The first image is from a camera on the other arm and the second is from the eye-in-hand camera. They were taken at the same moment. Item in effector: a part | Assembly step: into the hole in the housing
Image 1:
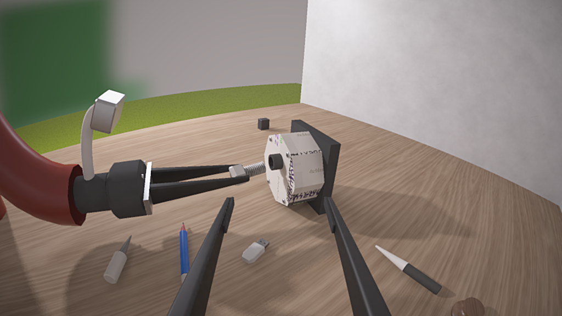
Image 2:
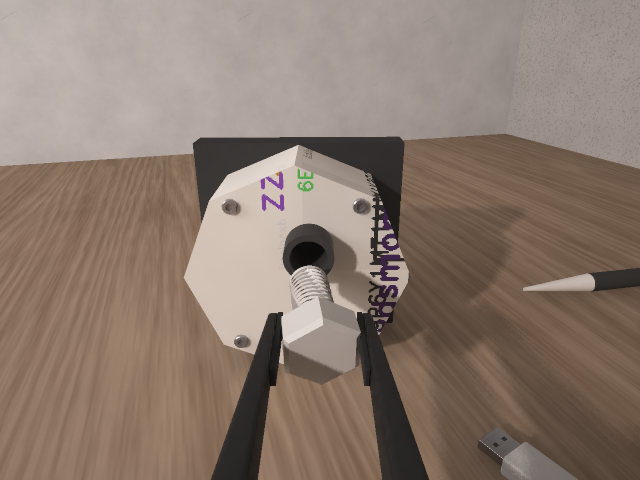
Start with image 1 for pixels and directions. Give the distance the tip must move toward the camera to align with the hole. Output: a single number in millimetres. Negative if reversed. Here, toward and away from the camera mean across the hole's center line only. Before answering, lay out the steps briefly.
Image 1: tip at (263, 167), hole at (271, 162)
Image 2: tip at (308, 281), hole at (308, 258)
Let g be the gap along the axis, d the offset away from image 1's camera, and s the offset downward in image 1
s ≈ 4.6 mm
In image 1 it looks 10.4 mm out along the axis: 0.93 g + 0.36 d = 10.4
In image 2 it looks 0.5 mm across the axis (right is positive): -0.85 d + 0.53 s = 0.5
Solving: g = 10.3 mm, d = 2.3 mm
Answer: 2.3
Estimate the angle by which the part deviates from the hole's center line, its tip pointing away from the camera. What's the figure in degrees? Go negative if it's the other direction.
4
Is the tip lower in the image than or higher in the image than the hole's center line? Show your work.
Tip at (263, 167), hole at (271, 162)
Gap along the axis ≈ 10.3 mm
Pushed straight in, it lands at (270, 166)
Its miss has a component of 3.5 px down in the image
Scale that way ≈ 0.75 px/mm
Offset = 3.5 / 0.75 = 4.7 mm
Answer: Lower
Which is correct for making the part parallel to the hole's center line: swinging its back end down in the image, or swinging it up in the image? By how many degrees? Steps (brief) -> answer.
Tip at (263, 167)
30 mm back along its center line: (242, 173)
If it were straight, that would be at (241, 170)
The difference has a component of 3.3 px down in the image
At about 0.78 px/mm, that's 3.3 / 0.78 = 4.2 mm
Its back end leans asin(4.2 / 30) = 8° that way, so its tip points up in the image
Answer: 8° up
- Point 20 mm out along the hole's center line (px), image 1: (256, 164)
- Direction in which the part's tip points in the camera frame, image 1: [0.86, -0.26, 0.45]
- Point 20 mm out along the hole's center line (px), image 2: (307, 281)
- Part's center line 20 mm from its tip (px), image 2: (314, 310)
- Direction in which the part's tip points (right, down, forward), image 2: [-0.13, -0.47, 0.87]
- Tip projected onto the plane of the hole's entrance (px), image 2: (309, 269)
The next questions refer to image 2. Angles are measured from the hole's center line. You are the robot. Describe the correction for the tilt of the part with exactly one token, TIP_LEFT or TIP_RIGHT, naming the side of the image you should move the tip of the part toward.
TIP_RIGHT
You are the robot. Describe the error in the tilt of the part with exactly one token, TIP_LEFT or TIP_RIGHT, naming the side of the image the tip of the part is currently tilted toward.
TIP_LEFT
